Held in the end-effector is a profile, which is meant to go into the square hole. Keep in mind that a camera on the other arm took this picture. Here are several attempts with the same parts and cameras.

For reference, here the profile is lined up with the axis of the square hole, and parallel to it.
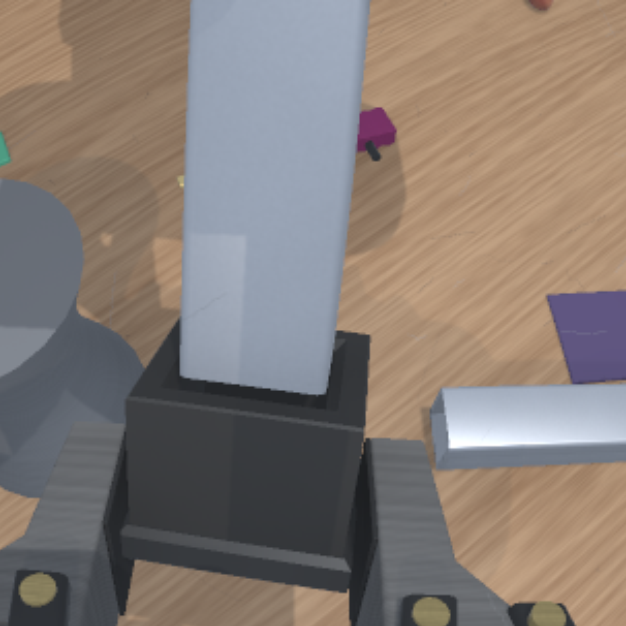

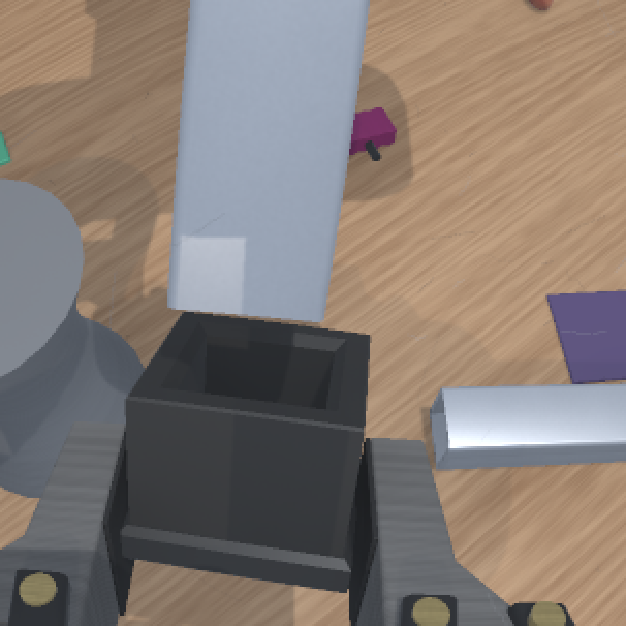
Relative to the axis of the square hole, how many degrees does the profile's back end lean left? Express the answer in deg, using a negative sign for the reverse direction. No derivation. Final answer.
-3

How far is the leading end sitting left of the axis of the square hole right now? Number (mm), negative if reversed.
3

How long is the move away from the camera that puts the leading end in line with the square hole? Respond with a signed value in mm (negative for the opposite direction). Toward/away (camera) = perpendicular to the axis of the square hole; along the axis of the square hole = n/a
1

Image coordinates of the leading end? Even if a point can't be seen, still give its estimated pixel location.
[244, 289]

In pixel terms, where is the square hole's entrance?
[261, 361]

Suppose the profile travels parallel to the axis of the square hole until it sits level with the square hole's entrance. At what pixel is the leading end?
[240, 363]

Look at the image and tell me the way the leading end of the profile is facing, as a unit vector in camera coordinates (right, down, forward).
[-0.09, 0.83, 0.55]

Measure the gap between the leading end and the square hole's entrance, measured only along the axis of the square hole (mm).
11 mm

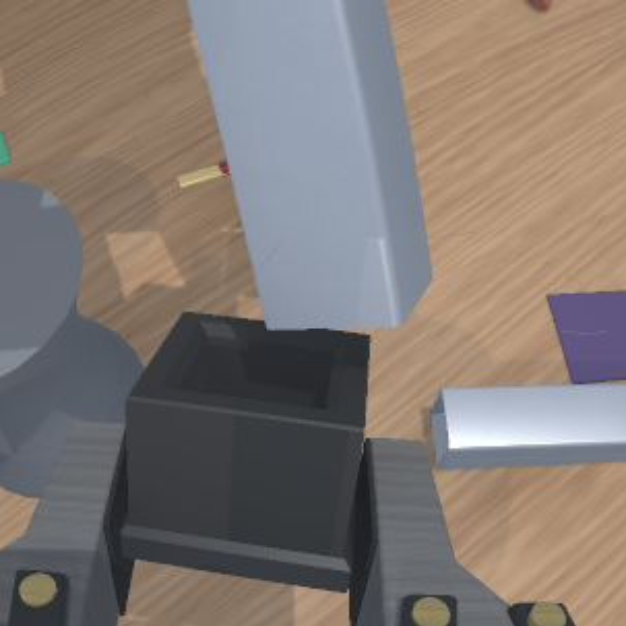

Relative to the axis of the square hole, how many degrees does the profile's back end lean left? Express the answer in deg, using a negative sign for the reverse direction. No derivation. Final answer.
16

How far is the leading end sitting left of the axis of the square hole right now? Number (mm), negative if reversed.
-12

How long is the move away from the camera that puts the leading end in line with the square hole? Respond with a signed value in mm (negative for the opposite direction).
-4

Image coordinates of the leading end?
[352, 301]

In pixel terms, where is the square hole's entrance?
[261, 361]

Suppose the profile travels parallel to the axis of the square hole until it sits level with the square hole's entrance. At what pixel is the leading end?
[345, 358]

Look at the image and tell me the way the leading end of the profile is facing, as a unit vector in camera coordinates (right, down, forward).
[0.23, 0.83, 0.51]

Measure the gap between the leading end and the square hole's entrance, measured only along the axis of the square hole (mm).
9 mm

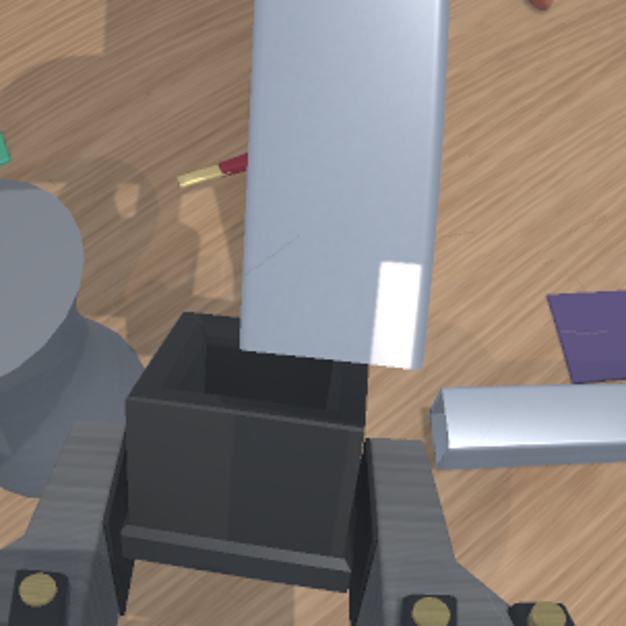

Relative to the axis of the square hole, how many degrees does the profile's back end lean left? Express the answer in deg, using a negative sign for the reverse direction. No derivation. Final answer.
2

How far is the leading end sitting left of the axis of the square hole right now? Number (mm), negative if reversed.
-10

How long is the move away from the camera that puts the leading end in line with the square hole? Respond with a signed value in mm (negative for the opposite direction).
16

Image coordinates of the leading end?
[339, 341]

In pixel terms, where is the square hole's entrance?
[261, 361]

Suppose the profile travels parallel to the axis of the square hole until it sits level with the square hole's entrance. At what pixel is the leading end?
[328, 424]

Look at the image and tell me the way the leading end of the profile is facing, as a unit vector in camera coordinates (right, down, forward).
[-0.04, 0.92, 0.38]

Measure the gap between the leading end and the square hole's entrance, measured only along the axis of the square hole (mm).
11 mm

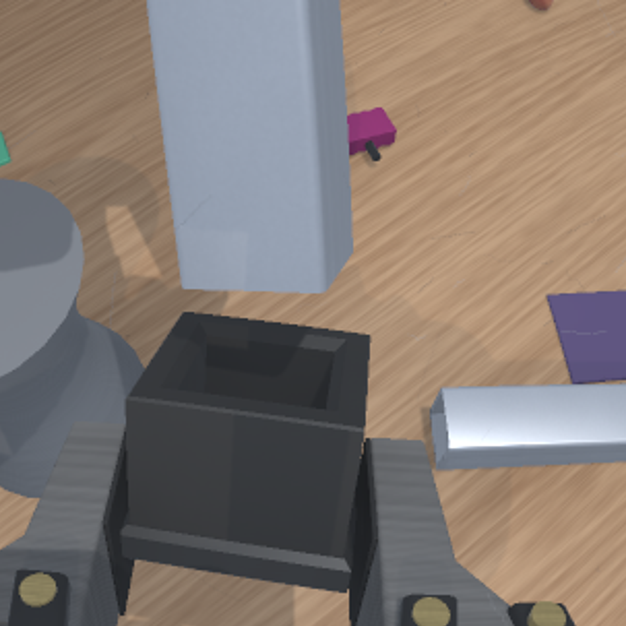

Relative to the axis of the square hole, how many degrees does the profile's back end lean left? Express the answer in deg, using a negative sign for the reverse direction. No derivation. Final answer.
8

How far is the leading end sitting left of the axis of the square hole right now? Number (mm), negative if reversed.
0

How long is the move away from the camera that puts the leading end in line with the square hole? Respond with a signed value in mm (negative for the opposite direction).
-3

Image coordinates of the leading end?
[271, 267]

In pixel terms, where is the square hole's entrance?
[261, 361]

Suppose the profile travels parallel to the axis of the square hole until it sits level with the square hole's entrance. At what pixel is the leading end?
[264, 353]

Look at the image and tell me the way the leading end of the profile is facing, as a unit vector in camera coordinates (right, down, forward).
[0.09, 0.83, 0.55]

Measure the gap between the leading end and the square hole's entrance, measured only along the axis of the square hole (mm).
13 mm
